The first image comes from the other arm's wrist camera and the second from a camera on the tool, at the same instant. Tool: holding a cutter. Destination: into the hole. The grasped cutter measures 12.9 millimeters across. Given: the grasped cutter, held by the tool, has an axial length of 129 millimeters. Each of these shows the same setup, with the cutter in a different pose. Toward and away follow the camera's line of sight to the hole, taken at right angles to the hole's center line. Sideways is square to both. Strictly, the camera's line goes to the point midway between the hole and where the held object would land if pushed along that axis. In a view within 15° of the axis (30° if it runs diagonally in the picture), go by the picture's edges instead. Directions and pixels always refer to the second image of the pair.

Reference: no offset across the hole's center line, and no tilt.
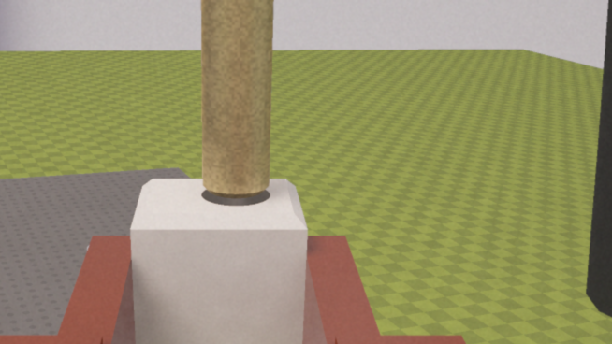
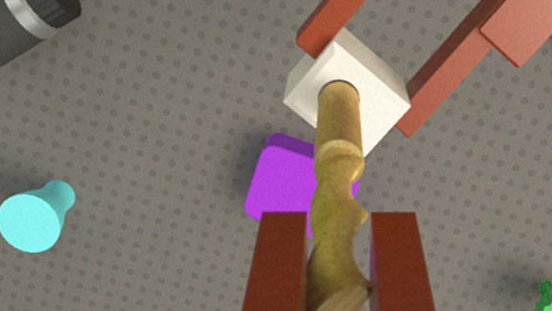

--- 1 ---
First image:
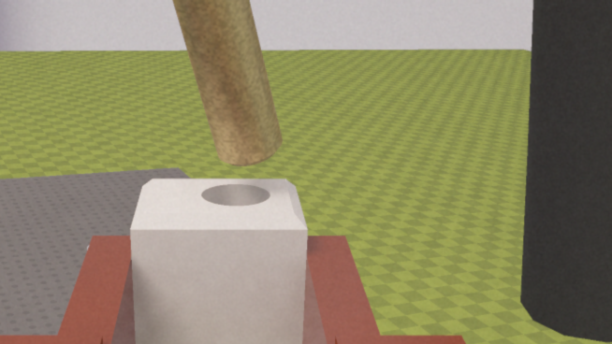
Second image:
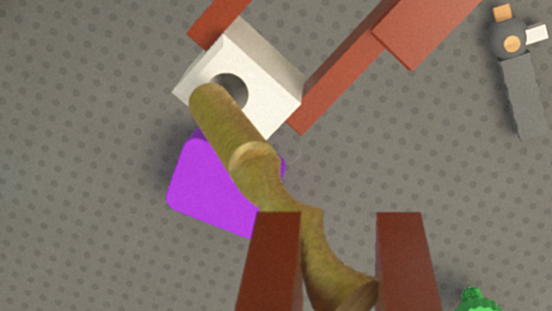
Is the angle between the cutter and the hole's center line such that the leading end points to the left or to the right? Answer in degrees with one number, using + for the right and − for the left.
-17
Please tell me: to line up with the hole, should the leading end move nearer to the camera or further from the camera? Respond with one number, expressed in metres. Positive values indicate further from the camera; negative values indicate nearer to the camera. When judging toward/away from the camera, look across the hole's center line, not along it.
-0.0028
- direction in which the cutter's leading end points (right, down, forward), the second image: [-0.35, -0.42, 0.84]
